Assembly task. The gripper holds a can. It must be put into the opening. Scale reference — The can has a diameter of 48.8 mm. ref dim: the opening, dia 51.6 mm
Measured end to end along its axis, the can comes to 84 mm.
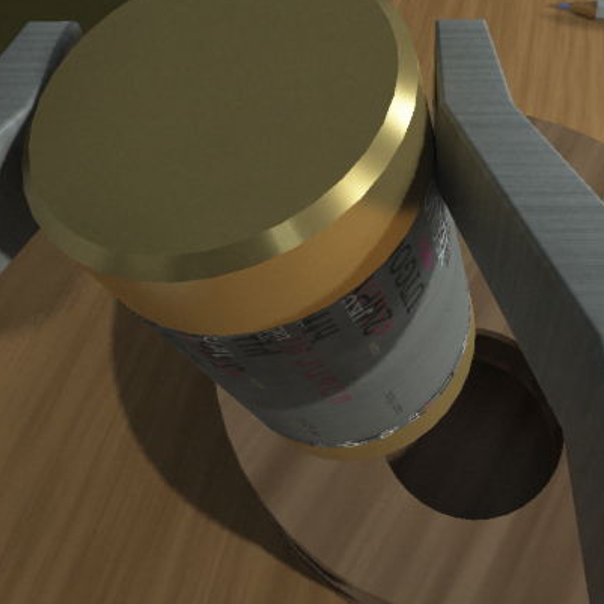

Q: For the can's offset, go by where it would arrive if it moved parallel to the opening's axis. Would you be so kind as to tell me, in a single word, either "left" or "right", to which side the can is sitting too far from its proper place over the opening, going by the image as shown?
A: left
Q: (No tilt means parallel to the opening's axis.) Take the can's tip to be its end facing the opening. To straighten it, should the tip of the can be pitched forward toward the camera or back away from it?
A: The tip should be pitched forward toward the camera.
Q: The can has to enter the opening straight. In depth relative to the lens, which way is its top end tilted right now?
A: Toward the lens
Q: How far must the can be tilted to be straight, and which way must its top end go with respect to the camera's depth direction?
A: 5 degrees, top end away from the camera
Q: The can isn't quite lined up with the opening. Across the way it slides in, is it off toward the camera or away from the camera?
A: toward
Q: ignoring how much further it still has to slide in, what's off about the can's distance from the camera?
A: it's too close
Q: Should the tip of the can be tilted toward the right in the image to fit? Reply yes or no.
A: no
